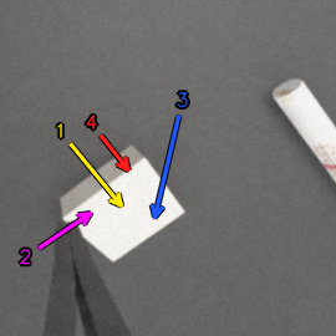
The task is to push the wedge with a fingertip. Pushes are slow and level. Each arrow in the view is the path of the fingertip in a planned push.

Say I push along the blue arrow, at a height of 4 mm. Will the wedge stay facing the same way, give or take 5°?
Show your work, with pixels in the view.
The push goes from (178, 116) to (155, 216).
In the view, it goes mostly down.
The center of mass is at (117, 202). Projected to the push's height, it's at (116, 198).
The push's line passes right of the center of mass.
Pushing down, right of the center of mass, turns it clockwise.
Answer: No.
